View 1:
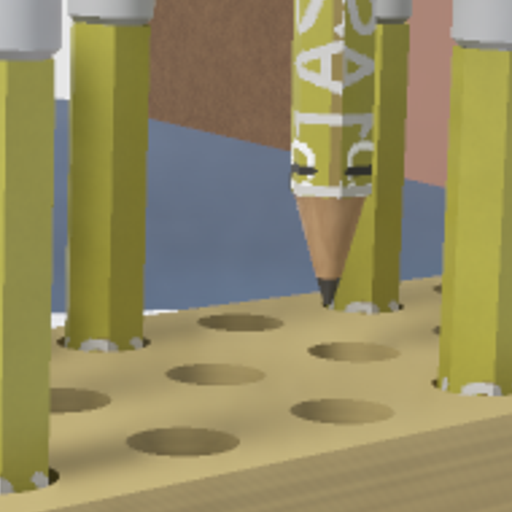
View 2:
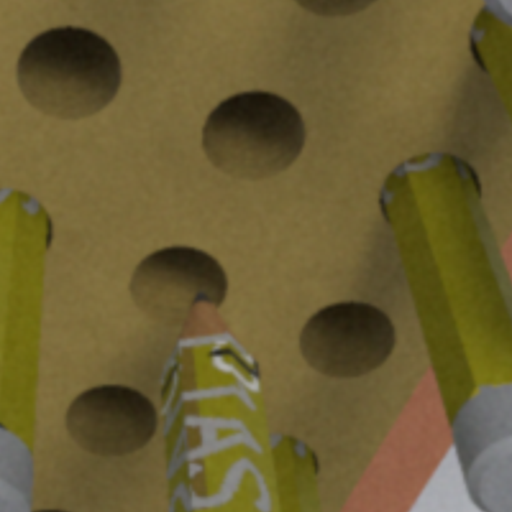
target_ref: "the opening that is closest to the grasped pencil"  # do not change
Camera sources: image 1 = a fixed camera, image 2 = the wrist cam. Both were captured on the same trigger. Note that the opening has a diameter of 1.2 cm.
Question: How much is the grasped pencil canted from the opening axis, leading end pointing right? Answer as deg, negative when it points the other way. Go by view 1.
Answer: +0.7
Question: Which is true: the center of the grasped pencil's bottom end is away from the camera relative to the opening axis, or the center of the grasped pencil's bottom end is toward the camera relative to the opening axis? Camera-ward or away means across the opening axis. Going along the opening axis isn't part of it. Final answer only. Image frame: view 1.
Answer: toward
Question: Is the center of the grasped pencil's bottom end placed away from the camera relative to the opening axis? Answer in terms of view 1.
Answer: no
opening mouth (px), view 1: (353, 351)
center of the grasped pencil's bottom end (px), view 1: (328, 304)
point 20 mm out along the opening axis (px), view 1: (359, 198)
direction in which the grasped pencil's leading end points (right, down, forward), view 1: [-0.03, 0.99, 0.14]
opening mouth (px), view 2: (178, 286)
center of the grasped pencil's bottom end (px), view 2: (200, 295)
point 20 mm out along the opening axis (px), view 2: (185, 389)
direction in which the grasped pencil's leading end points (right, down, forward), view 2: [0.00, -0.49, 0.87]
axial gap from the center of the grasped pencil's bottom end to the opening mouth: 6.6 mm
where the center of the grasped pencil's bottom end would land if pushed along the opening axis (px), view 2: (198, 263)
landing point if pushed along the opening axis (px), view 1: (326, 354)
